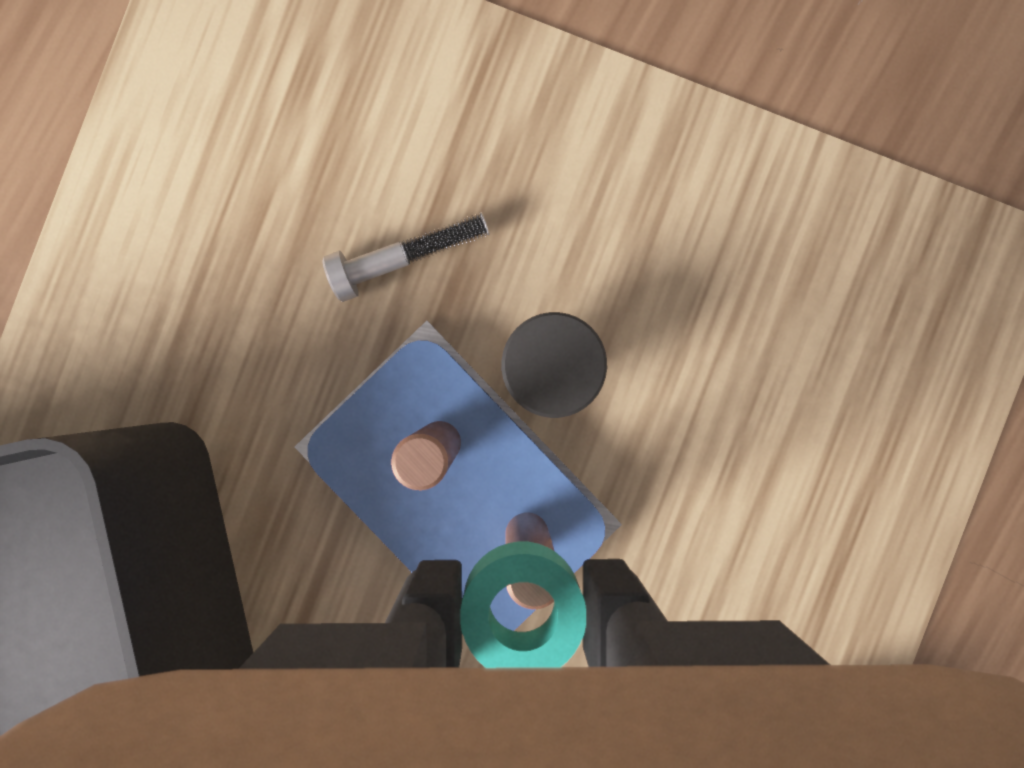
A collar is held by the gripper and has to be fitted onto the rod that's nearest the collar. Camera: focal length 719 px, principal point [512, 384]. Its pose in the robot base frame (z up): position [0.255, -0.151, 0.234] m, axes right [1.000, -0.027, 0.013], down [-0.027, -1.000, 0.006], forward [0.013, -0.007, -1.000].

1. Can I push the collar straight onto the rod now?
Not yet. Move the collar 3.3 mm right and 1.0 mm towards the camera. Then guide it straight on.
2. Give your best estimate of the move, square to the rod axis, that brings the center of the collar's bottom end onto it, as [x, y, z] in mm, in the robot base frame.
[3.2, 1.3, 0.0]
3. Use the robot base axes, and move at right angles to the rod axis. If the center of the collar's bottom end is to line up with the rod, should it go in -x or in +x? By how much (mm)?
3.2 mm +x
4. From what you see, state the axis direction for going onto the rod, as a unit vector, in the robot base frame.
[0.00, 0.00, -1.00]
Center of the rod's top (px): [534, 582]
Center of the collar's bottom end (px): [521, 599]
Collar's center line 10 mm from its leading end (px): [523, 614]
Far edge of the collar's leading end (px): [528, 657]
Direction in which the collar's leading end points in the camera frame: [-0.01, -0.01, 1.00]
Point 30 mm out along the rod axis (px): [541, 627]
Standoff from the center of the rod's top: 8.2 mm
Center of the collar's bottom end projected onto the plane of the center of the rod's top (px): [520, 588]
